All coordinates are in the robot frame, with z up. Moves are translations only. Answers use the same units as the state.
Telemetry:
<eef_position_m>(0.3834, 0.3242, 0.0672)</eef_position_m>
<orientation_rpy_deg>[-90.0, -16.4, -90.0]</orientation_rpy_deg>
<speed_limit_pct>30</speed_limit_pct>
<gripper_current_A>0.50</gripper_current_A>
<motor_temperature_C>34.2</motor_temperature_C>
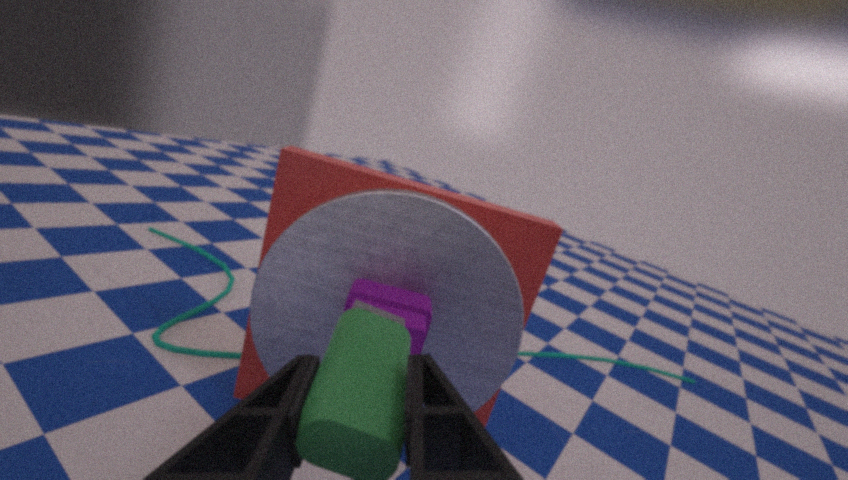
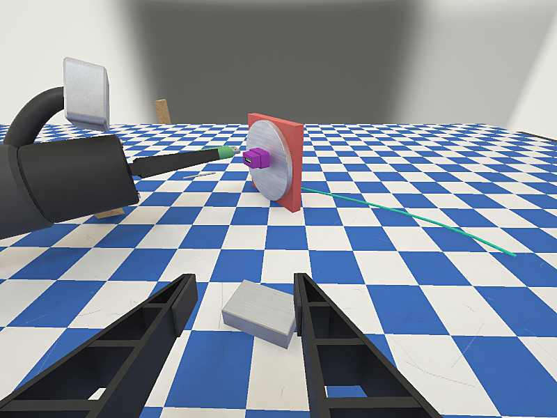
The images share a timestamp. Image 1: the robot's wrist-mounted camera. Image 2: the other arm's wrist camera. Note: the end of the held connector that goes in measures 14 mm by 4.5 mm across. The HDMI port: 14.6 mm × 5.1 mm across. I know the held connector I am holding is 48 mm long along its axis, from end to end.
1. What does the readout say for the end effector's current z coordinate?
0.0672
